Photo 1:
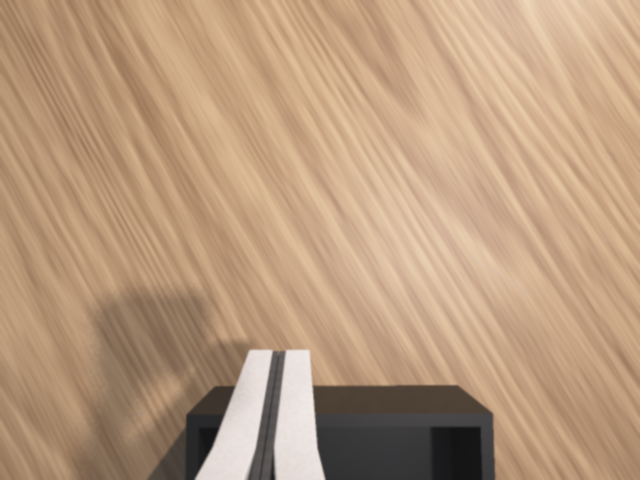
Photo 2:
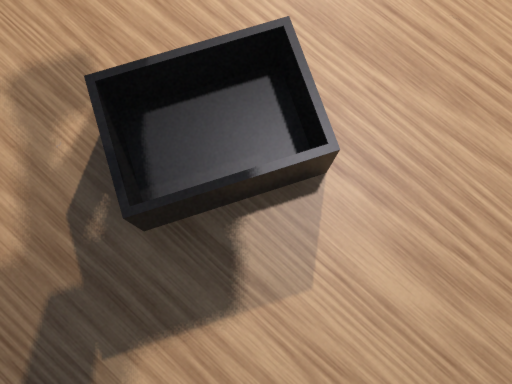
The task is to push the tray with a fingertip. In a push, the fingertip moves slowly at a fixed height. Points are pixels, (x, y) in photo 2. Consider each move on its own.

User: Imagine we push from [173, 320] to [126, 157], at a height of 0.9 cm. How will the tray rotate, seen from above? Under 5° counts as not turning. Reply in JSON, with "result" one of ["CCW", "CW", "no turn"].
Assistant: {"result": "CW"}

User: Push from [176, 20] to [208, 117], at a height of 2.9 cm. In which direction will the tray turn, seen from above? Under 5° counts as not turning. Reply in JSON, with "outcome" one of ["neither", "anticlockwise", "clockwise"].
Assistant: {"outcome": "neither"}

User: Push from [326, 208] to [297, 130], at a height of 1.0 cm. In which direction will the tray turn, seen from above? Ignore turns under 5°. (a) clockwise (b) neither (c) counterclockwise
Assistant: c

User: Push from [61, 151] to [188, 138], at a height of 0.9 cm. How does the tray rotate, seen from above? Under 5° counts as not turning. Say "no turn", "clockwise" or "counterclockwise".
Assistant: no turn

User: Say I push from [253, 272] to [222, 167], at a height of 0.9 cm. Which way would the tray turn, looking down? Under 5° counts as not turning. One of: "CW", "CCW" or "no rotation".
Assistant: no rotation

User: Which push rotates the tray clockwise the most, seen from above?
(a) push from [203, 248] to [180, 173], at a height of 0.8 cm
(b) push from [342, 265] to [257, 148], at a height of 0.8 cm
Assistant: (a)
